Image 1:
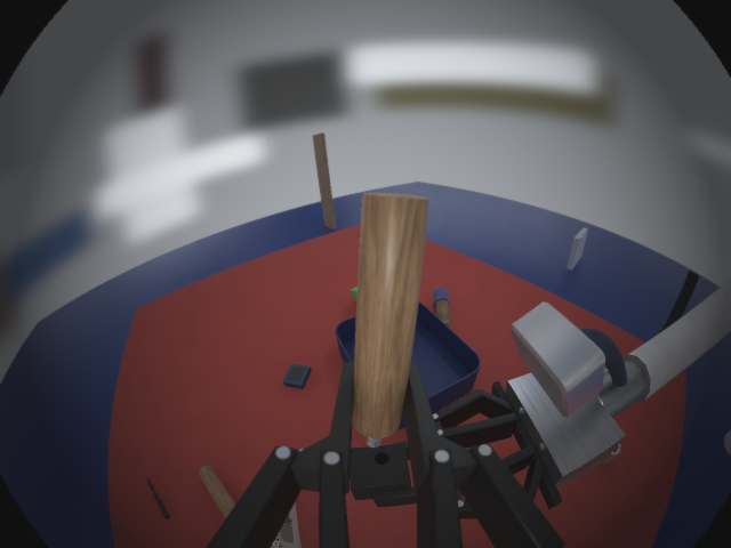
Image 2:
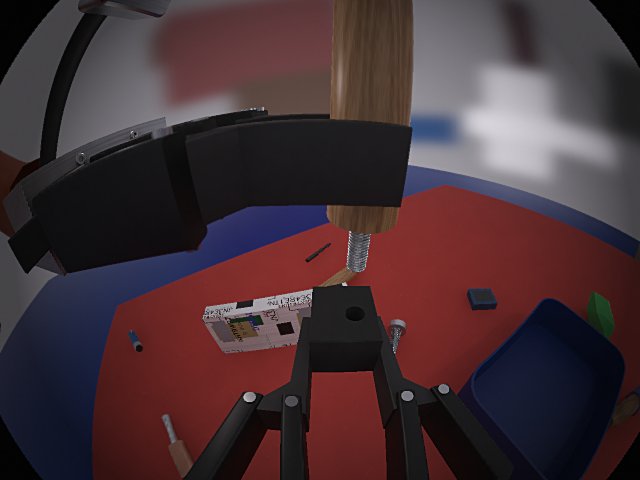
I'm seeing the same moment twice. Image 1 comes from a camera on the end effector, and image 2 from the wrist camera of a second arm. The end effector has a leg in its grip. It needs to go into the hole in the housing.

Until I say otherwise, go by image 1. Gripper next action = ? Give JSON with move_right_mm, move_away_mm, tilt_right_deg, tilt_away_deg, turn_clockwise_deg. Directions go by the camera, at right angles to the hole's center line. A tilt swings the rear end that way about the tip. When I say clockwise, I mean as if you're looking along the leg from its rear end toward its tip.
{"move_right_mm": 3.5, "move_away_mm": 0.9, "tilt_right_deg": -7, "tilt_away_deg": 0, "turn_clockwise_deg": 0}
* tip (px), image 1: x=374, y=442
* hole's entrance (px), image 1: x=381, y=458
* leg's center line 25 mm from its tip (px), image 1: x=376, y=417
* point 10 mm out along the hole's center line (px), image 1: x=381, y=451
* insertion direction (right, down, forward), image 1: [0.08, 0.91, 0.41]
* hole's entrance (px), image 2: x=354, y=313
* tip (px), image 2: x=356, y=266
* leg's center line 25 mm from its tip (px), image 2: x=362, y=210
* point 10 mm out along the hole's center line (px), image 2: x=356, y=297
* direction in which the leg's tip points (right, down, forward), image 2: [-0.01, 0.80, 0.60]
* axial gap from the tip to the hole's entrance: 23.8 mm
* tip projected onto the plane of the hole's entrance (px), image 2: x=351, y=308
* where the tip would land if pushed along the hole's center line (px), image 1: x=376, y=460
